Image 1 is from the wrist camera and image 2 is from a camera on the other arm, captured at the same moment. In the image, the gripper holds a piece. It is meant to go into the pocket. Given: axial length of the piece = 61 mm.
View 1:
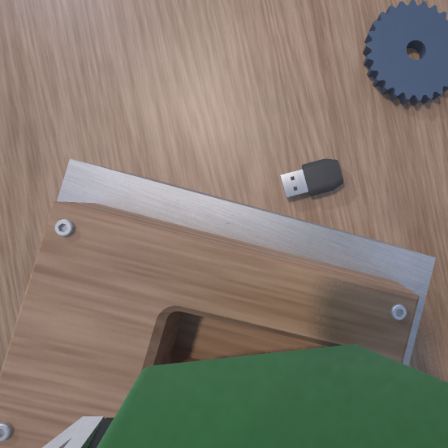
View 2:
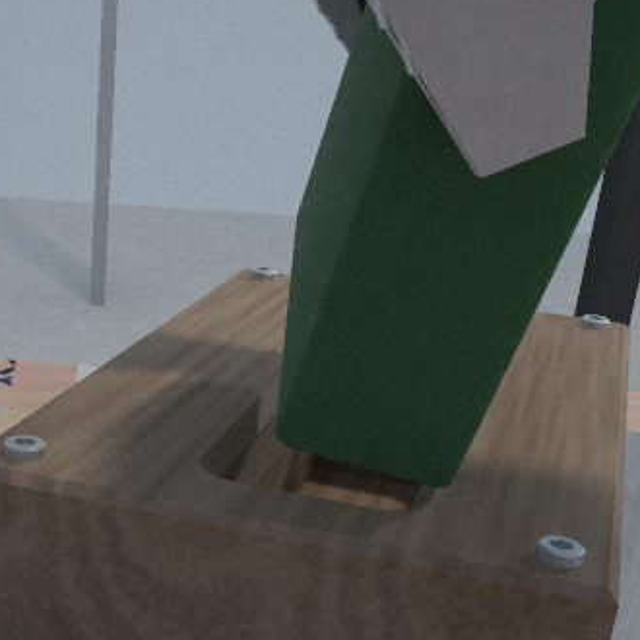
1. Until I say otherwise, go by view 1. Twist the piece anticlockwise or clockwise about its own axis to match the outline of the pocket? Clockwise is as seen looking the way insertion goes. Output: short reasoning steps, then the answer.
Across its leading end, its midline runs from (135, 413) to (362, 379)
Matched to the pocket, that would run from (143, 378) to (361, 407)
So it's rolled about 14° anticlockwise
So: Clockwise
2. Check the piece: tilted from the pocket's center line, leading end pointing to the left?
Yes
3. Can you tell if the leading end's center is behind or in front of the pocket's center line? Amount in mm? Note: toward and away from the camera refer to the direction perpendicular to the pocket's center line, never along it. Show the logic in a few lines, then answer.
View 1: leading end at (262, 394), pocket at (259, 371)
View 2: leading end at (364, 331), pocket at (362, 406)
Let g be the gap along the axis, d the offset away from view 1's camera, and s the offset to the right in view 1
s ≈ 1.5 mm
In view 1 it looks 4.8 mm out along the axis: 0.43 g + 0.9 d - 0.02 s = 4.8
In view 2 it looks 8.4 mm out along the axis: 0.95 g + 0.01 d - 0.31 s = 8.4
Solving: g = 9.3 mm, d = 0.9 mm
So: Behind, 0.9 mm
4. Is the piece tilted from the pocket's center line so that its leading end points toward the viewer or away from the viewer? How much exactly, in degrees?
Away, 13 deg
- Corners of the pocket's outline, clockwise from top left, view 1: (166, 311), (366, 358), (348, 428), (145, 384)
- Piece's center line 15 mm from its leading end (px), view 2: (411, 209)
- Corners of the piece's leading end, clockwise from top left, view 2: (297, 208), (431, 247), (454, 493), (273, 444)
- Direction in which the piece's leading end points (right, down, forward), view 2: [-0.24, 0.73, 0.64]
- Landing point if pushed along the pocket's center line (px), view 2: (353, 409)
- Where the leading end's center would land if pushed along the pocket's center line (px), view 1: (264, 375)
